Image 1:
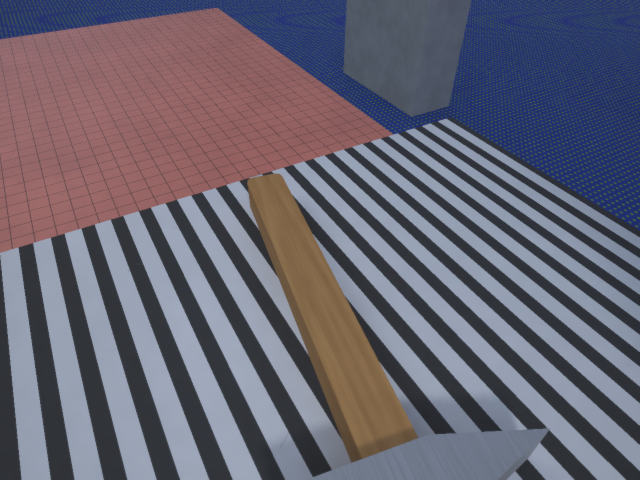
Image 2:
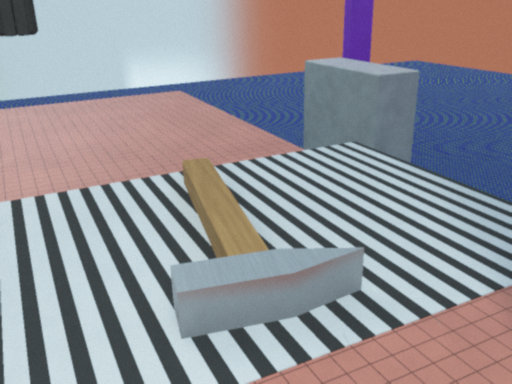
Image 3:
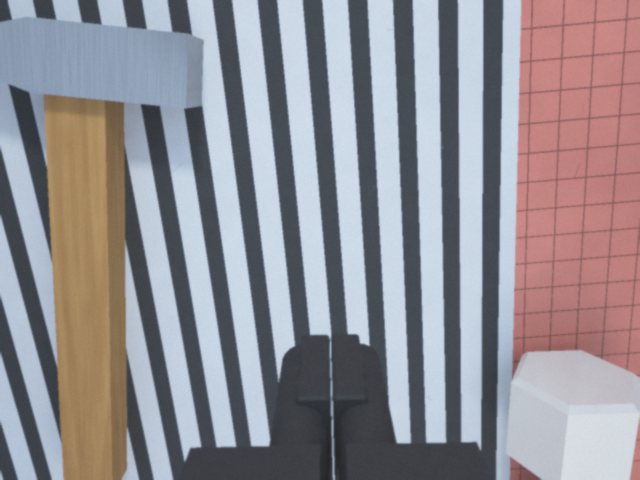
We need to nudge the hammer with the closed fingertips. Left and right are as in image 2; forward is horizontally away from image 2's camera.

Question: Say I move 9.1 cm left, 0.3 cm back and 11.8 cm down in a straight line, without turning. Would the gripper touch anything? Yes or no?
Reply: No
